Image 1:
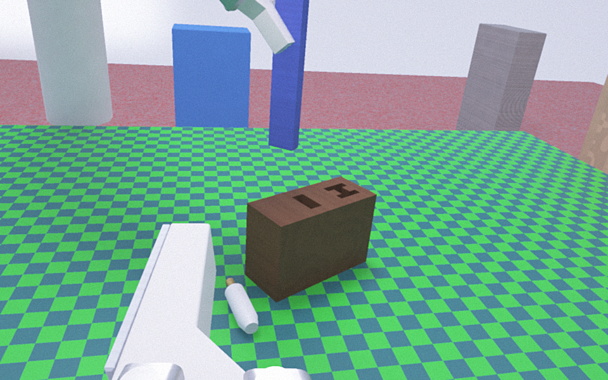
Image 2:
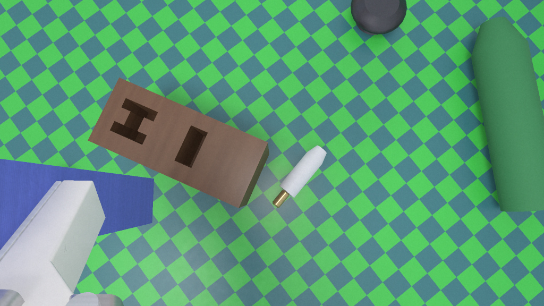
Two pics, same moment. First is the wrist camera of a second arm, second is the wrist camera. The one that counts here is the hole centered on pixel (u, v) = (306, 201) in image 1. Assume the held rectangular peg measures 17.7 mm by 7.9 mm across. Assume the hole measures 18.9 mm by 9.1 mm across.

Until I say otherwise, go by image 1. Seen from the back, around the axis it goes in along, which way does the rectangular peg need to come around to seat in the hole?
Clockwise
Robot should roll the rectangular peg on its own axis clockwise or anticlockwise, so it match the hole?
clockwise
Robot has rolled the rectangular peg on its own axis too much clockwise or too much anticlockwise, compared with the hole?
anticlockwise
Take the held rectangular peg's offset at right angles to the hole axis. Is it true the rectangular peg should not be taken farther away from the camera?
Yes
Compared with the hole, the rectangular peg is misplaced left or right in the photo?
Left
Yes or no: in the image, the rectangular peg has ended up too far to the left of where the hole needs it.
Yes
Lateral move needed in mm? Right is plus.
17.7 mm
